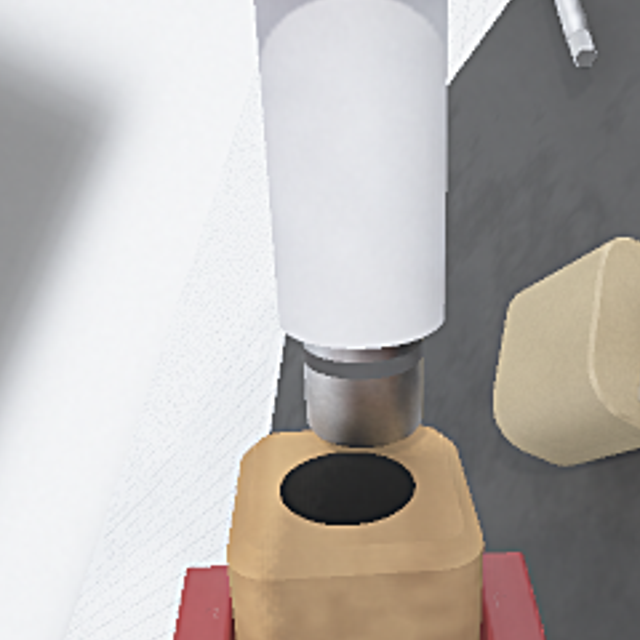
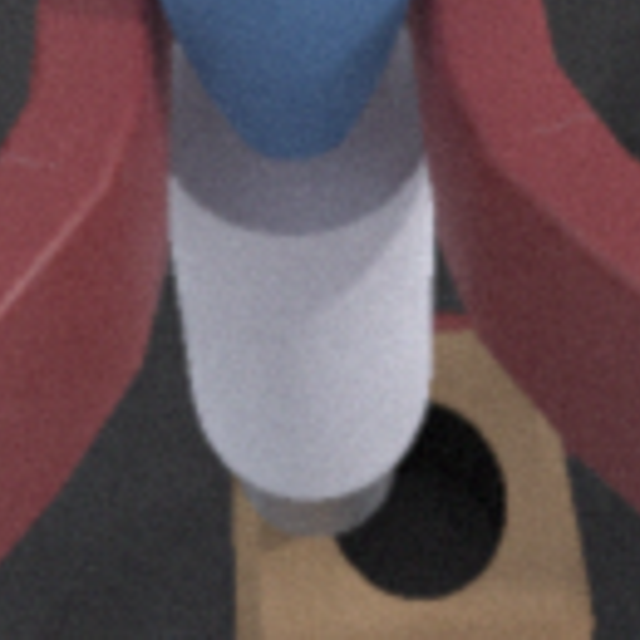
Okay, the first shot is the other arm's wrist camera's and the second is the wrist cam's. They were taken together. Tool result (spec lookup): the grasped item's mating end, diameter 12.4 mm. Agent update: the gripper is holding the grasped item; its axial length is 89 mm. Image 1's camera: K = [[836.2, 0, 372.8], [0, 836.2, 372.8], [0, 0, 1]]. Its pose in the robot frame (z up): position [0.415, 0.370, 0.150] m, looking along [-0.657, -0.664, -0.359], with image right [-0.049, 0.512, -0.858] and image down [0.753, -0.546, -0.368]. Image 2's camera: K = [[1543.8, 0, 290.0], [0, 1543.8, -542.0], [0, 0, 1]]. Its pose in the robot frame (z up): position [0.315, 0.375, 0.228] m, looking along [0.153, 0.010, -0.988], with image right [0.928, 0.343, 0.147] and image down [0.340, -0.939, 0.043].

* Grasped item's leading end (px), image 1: (365, 420)
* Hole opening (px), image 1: (347, 485)
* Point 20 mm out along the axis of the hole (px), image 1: (339, 300)
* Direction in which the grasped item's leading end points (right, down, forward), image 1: [0.02, 0.91, 0.42]
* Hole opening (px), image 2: (416, 494)
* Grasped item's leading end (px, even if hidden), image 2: (315, 448)
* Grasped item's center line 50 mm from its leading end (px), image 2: (290, 35)
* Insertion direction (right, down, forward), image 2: [0.04, 0.83, 0.55]
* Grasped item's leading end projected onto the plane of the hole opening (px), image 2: (316, 470)
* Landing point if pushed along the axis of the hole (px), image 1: (365, 448)
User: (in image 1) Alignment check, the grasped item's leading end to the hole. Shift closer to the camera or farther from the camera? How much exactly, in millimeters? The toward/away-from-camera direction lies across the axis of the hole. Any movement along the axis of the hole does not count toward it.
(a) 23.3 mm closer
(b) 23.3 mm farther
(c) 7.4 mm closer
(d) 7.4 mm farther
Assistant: c
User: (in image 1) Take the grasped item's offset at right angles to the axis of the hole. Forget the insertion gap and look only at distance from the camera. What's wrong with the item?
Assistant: Too far from the camera.
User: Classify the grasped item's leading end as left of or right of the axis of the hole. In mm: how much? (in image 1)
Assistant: Right, 2.1 mm
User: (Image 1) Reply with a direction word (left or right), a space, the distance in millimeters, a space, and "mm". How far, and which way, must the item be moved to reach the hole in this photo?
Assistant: left 2.1 mm
